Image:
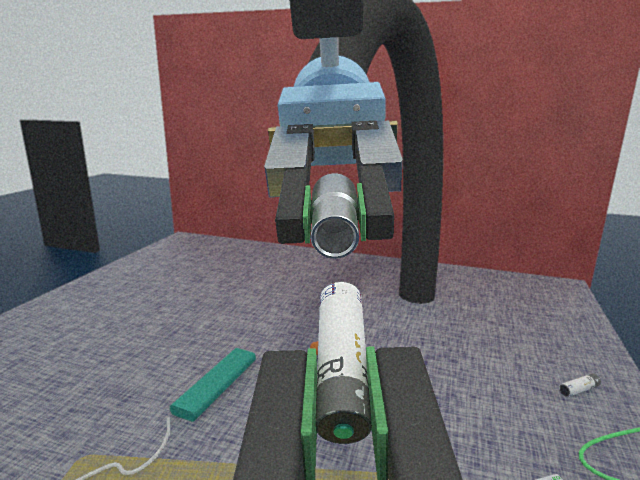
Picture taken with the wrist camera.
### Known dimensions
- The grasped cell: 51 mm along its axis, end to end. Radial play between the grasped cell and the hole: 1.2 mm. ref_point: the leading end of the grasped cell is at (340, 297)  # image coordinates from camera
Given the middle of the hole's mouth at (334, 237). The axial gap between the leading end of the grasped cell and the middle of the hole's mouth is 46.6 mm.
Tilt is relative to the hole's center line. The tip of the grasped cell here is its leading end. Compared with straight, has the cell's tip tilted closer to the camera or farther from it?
Closer to the camera.
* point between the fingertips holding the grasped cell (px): (341, 368)
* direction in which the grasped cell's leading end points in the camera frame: [0.03, -0.55, 0.83]
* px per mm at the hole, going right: 2.3
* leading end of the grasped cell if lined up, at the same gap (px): (335, 297)
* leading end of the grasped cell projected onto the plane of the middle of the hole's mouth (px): (338, 238)
